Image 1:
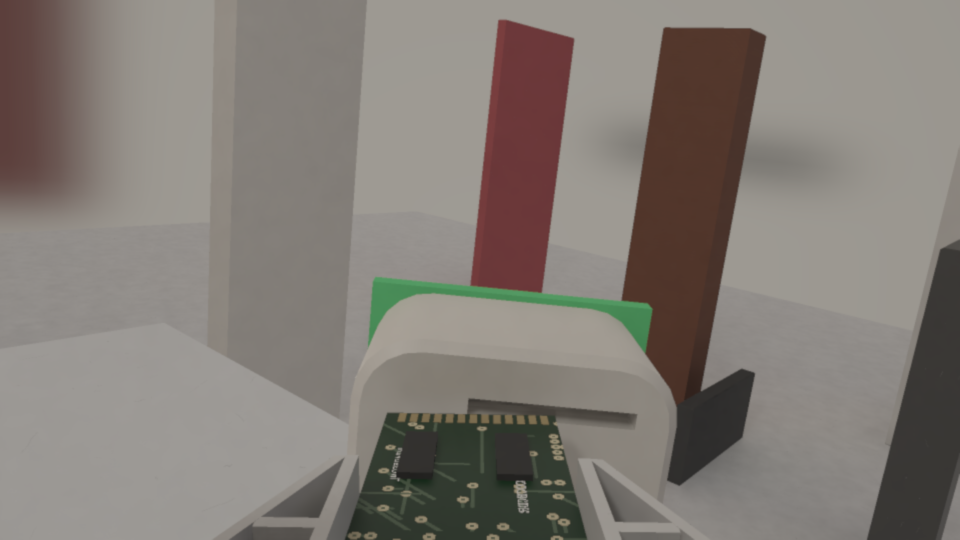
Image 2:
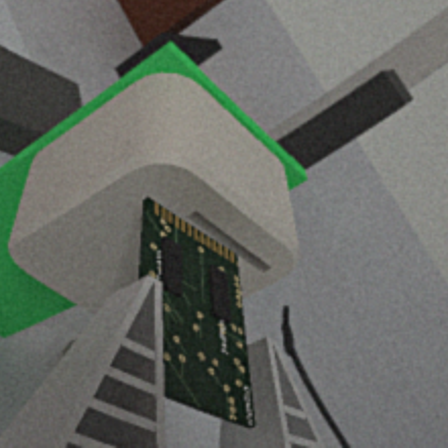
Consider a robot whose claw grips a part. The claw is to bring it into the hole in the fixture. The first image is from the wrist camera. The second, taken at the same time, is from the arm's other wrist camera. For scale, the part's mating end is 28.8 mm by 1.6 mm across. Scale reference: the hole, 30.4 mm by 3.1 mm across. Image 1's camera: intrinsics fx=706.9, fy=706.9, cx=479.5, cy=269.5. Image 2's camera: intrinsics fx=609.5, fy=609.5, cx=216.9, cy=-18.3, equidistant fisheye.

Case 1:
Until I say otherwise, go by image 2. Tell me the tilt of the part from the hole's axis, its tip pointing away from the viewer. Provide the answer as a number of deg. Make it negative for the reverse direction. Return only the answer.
2
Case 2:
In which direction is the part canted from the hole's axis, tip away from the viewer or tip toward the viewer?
Away
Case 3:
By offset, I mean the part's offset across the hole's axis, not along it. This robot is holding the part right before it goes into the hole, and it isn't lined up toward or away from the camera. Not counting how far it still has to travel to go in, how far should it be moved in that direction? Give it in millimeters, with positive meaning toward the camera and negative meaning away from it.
-11.3 mm
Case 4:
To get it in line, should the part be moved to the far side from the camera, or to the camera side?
To the far side from the camera, 11.3 mm.
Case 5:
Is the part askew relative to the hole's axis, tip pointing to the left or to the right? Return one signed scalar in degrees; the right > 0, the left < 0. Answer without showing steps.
-1
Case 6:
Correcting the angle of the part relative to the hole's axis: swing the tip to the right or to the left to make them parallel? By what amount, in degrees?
Right, 1 degree
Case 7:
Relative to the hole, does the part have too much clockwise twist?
No.
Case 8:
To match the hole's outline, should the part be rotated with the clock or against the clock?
with
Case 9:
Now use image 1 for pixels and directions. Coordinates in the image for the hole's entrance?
(552, 414)
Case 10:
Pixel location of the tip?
(471, 417)
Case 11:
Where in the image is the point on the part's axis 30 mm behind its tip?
(467, 508)
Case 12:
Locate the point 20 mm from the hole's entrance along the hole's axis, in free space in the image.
(566, 469)
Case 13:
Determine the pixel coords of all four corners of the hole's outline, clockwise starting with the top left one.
(468, 398), (637, 414), (634, 430), (466, 414)
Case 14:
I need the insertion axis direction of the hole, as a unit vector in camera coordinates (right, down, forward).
[-0.01, -0.22, 0.98]
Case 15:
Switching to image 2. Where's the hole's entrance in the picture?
(231, 243)
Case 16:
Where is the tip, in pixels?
(192, 228)
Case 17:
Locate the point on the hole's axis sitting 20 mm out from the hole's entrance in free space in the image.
(236, 308)
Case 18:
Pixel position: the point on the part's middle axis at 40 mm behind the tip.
(197, 376)
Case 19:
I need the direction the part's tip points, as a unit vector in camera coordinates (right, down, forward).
[-0.05, -0.40, 0.92]
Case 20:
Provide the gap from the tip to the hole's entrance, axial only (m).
0.0041 m
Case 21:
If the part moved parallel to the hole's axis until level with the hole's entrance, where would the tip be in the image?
(192, 215)
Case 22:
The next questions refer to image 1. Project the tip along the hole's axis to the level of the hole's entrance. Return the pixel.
(471, 408)
